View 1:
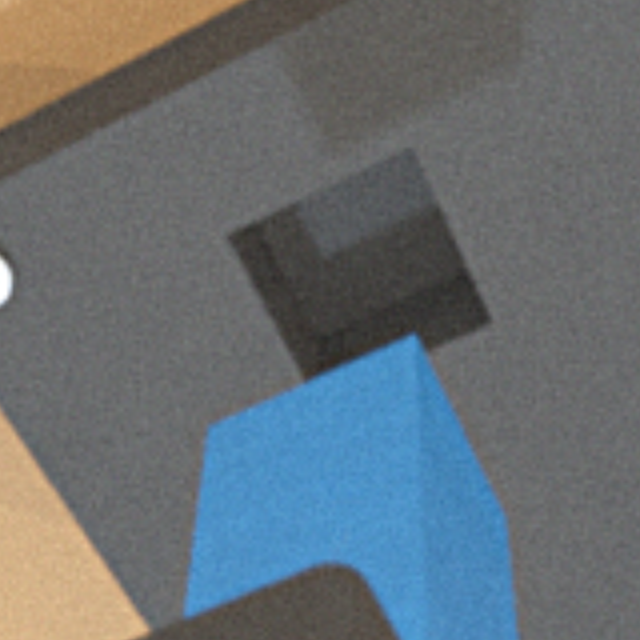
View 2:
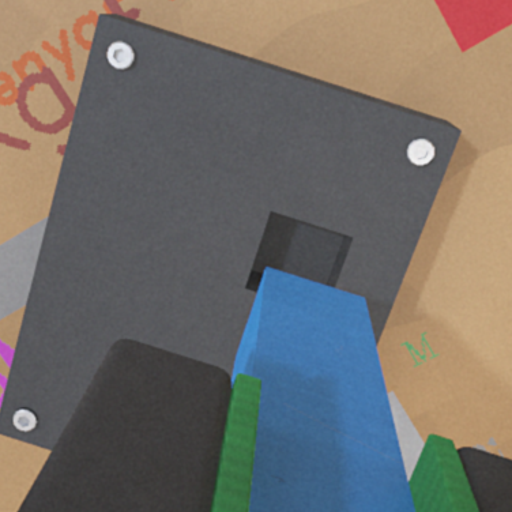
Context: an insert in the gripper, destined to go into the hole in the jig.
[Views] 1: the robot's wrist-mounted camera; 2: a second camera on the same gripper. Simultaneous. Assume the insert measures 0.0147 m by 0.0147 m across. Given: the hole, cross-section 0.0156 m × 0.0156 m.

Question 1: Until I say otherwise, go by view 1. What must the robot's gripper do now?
It's lined up and straight, so push it straight in.
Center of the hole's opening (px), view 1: (361, 280)
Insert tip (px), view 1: (359, 470)
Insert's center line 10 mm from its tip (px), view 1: (358, 555)
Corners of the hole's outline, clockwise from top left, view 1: (225, 235), (412, 145), (493, 323), (315, 401)
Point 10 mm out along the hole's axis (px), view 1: (361, 341)
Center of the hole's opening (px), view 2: (298, 263)
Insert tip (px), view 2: (299, 326)
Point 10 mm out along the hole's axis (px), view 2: (298, 282)
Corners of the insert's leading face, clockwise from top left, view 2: (266, 265), (364, 297), (331, 385), (236, 355)
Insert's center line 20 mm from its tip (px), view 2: (299, 395)
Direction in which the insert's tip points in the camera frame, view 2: [0.07, -0.24, 0.97]
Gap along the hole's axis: 28.1 mm
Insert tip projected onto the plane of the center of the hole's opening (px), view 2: (299, 263)
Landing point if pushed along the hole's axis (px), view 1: (361, 277)
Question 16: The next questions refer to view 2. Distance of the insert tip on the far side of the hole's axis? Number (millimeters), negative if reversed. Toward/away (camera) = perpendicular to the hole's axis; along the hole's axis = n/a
0.1
